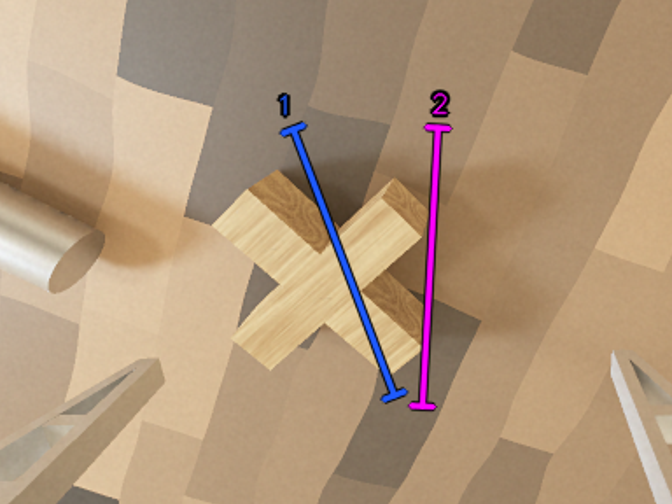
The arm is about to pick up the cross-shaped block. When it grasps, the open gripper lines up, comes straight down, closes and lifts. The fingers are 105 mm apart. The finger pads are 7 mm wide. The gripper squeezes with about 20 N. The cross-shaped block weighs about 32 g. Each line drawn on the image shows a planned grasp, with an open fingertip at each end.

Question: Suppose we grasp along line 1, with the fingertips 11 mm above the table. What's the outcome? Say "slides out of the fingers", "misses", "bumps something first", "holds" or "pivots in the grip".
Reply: holds
